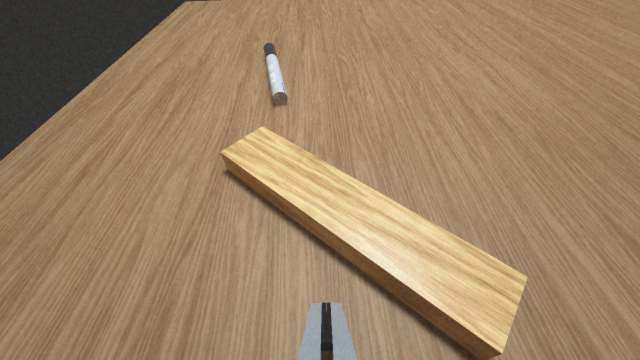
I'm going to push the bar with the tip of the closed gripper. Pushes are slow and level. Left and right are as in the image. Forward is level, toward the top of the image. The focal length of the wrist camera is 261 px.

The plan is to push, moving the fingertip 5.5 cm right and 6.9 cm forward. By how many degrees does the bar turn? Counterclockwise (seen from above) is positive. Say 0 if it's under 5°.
32

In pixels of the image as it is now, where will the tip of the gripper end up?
[402, 201]
